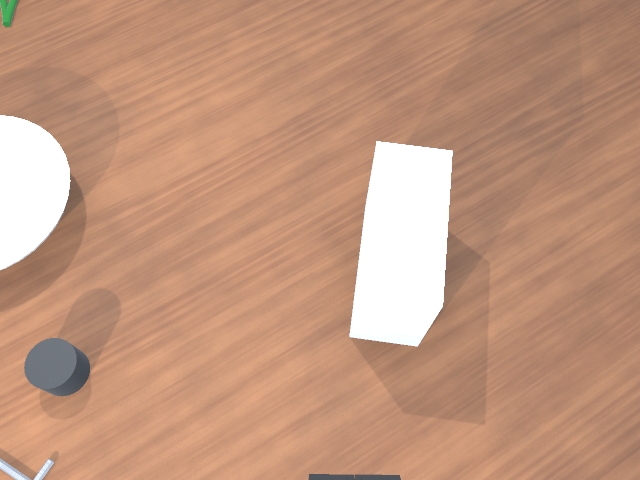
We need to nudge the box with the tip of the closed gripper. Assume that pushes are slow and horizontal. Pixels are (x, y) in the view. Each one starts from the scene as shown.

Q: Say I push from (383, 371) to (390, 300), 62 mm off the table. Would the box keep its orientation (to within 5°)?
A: Yes

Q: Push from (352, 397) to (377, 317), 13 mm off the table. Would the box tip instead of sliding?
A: No

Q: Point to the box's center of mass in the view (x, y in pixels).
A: (398, 248)
